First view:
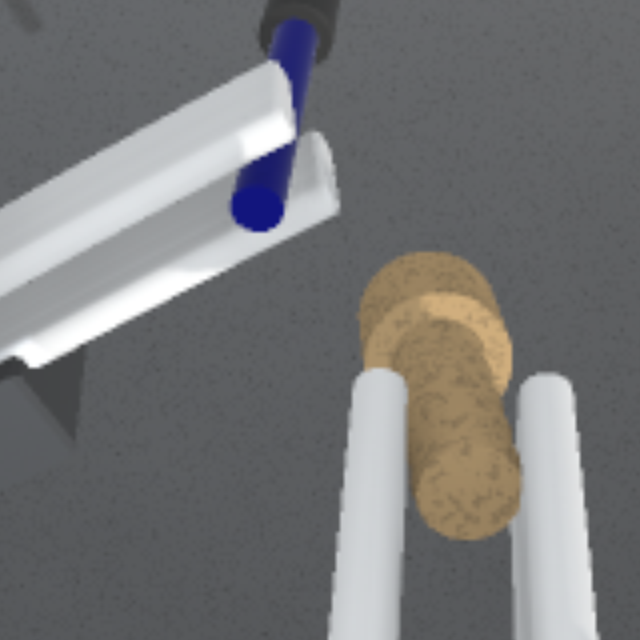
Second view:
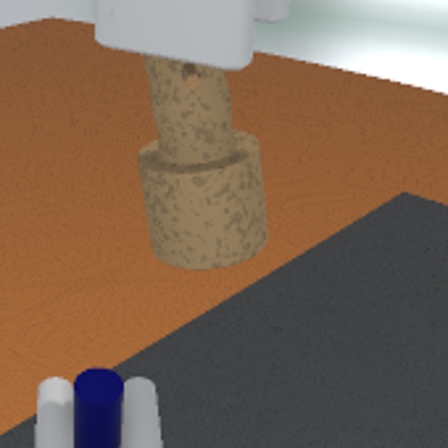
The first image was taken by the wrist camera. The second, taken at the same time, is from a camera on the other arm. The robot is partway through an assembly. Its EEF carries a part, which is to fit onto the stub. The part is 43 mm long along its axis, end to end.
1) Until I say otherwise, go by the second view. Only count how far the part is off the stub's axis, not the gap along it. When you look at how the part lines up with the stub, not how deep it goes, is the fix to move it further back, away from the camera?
No

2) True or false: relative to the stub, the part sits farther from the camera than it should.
True

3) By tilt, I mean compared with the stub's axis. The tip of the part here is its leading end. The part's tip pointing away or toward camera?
toward

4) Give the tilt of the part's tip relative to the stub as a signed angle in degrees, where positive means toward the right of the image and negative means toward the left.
+12°

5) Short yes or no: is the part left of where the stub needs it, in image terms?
No

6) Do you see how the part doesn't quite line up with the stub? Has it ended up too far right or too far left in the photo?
It's ended up too far right.
